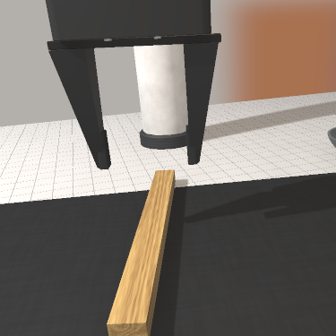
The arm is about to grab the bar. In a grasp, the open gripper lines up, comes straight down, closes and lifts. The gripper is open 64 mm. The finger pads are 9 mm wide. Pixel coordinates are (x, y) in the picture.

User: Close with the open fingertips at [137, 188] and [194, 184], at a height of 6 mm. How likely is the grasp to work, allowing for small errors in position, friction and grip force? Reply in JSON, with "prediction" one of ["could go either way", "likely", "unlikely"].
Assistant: {"prediction": "likely"}
